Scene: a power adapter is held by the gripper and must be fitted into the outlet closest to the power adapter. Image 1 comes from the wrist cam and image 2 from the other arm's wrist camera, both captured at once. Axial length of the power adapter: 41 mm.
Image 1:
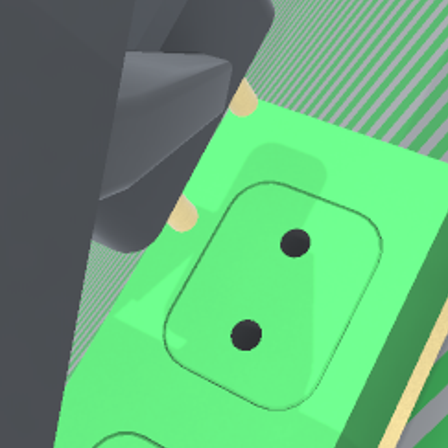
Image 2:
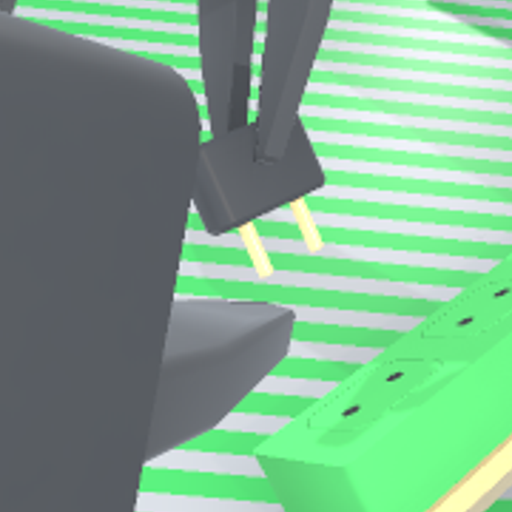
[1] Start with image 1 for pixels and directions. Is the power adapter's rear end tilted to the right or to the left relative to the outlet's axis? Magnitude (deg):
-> 0 deg
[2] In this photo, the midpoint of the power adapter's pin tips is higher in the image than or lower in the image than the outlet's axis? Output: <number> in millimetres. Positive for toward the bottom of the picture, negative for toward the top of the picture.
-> -1.0
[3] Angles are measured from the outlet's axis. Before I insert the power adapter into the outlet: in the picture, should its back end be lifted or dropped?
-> Lifted
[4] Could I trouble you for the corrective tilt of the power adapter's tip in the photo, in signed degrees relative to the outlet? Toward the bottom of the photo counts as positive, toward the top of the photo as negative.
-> +6°
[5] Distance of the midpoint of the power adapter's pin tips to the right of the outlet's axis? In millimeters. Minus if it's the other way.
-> 3.7
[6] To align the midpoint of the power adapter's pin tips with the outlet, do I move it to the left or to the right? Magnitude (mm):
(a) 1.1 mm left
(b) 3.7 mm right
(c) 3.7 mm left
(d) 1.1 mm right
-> c
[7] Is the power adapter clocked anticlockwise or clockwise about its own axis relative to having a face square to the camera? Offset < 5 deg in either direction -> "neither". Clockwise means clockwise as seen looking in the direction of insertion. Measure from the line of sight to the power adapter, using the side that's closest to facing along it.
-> Anticlockwise
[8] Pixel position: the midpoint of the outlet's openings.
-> (271, 288)
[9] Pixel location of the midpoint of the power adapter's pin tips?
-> (215, 160)
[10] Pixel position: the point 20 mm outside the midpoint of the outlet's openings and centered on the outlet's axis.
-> (240, 243)
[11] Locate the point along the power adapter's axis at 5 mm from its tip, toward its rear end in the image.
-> (204, 147)
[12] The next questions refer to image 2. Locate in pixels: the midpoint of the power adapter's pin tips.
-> (292, 262)
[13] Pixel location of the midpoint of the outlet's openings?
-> (373, 393)
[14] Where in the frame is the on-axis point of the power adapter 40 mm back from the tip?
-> (235, 132)
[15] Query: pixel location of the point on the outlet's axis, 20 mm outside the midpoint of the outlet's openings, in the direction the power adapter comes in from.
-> (344, 335)
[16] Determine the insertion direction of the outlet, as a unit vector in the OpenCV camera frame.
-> [0.46, 0.87, 0.19]
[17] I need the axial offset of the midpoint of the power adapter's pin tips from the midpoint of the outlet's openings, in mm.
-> 45.9 mm
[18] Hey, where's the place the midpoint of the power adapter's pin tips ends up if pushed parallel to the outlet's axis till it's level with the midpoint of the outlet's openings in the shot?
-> (361, 398)
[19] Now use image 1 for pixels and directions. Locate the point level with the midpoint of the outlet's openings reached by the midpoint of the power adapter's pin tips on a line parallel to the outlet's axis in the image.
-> (291, 280)
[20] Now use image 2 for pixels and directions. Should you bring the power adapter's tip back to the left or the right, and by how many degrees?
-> The right, 3°
